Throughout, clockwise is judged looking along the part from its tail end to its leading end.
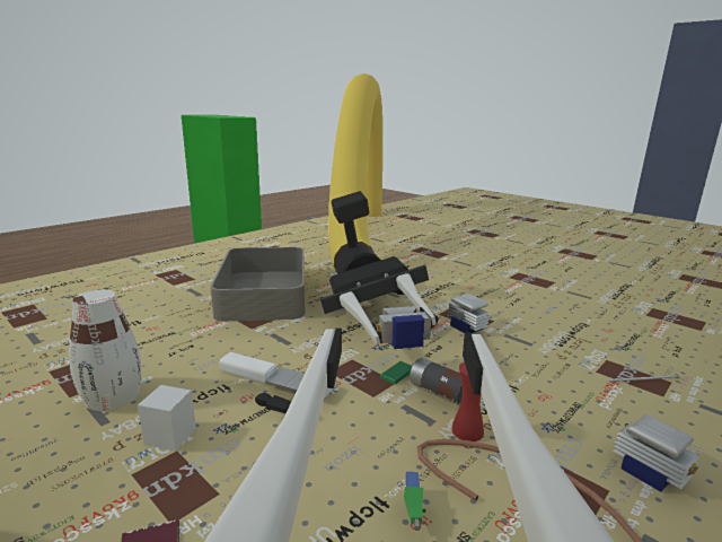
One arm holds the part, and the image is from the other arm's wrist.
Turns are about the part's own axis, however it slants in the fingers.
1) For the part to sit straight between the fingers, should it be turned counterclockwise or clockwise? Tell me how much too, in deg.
15.2 deg clockwise
